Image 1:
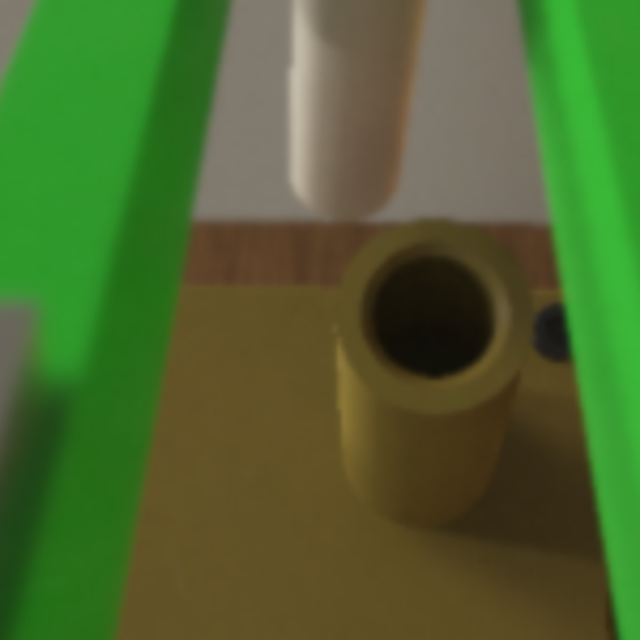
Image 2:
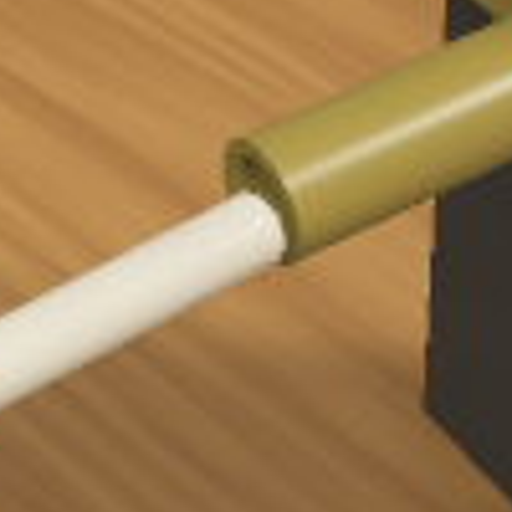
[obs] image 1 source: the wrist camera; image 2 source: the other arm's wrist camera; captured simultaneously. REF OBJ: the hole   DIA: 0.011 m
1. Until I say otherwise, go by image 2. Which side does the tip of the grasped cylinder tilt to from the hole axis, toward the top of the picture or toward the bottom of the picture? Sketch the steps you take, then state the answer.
Tip at (266, 223)
30 mm back along its center line: (58, 332)
If it were straight, that would be at (54, 321)
The difference has a component of 12.0 px toward the bottom of the picture
At about 8.71 px/mm, that's 12.0 / 8.71 = 1.4 mm
Its back end leans asin(1.4 / 30) = 3° that way, so its tip points toward the top of the picture
So: Up
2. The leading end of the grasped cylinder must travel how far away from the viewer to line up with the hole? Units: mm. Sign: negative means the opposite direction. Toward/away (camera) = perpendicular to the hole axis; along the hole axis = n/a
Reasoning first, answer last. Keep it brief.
Image 2: tip at (266, 223), hole at (260, 202)
Image 1: tip at (345, 174), hole at (434, 314)
Let g be the gap along the axis, d the offset away from image 2's camera, and s the offset downward in image 2
s ≈ 2.7 mm
In image 2 it looks 0.4 mm out along the axis: 0.91 g + 0.42 d = 0.4
In image 1 it looks -9.1 mm across the axis (right is positive): 0.82 d + 0.57 s = -9.1
Solving: g = 6.4 mm, d = -13.0 mm
So: 13.0
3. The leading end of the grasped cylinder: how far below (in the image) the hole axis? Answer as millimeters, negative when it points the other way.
2.7
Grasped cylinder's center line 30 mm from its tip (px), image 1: (356, 45)
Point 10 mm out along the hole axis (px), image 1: (438, 285)
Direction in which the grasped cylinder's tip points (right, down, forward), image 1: [-0.03, 0.41, 0.91]
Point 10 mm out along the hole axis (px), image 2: (194, 232)
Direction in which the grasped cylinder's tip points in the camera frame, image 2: [0.83, -0.36, 0.42]
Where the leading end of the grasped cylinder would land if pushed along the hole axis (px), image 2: (310, 203)
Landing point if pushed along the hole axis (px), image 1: (346, 195)
